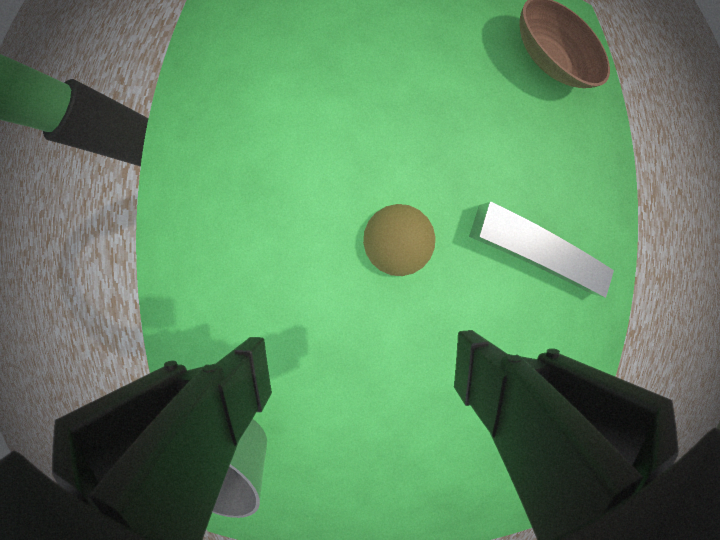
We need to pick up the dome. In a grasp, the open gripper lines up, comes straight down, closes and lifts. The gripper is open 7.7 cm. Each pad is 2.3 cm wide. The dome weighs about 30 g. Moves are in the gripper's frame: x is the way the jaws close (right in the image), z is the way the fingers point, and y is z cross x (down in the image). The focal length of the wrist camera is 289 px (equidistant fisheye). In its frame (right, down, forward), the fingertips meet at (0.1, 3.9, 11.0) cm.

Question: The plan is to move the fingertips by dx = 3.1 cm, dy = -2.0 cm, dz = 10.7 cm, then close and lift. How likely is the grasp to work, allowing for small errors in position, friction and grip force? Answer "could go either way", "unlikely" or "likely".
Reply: unlikely
